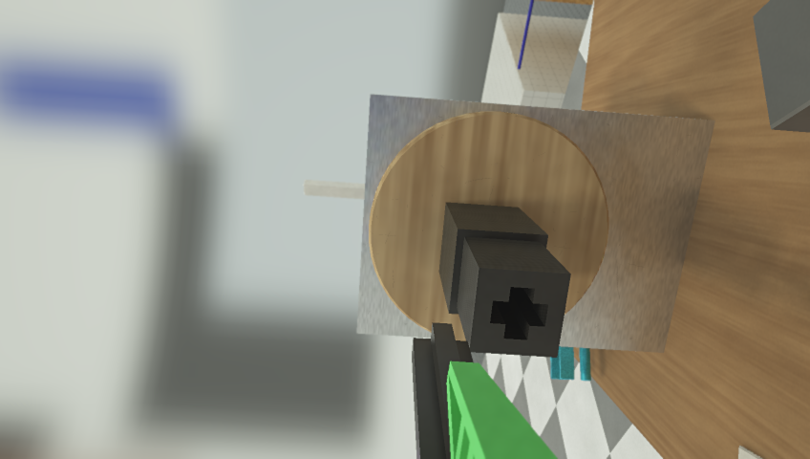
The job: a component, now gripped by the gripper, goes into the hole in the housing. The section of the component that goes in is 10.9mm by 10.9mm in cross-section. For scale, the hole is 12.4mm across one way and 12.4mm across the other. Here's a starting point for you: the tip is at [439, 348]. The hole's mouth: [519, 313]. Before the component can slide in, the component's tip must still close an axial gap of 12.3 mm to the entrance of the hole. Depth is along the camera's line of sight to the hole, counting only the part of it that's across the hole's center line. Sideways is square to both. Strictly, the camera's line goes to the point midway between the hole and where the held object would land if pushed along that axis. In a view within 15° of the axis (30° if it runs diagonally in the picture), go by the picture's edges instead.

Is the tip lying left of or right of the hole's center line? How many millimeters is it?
18 mm left

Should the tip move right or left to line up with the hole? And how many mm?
18 mm right

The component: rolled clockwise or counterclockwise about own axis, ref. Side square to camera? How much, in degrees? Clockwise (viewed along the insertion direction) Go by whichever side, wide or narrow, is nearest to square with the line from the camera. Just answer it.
13.6° clockwise
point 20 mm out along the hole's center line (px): [544, 358]
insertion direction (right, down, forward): [-0.01, -0.25, 0.97]
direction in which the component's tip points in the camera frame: [-0.01, -0.25, 0.97]
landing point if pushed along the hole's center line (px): [435, 321]
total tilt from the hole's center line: 0.1°
